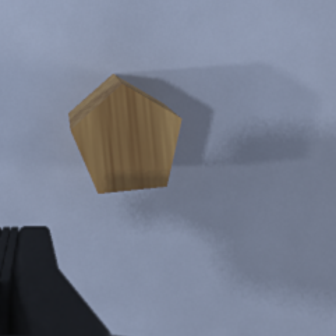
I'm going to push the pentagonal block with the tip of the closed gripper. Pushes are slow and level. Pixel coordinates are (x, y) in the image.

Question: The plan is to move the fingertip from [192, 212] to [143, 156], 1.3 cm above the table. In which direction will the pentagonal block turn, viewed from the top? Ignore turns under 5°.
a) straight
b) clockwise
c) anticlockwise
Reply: a
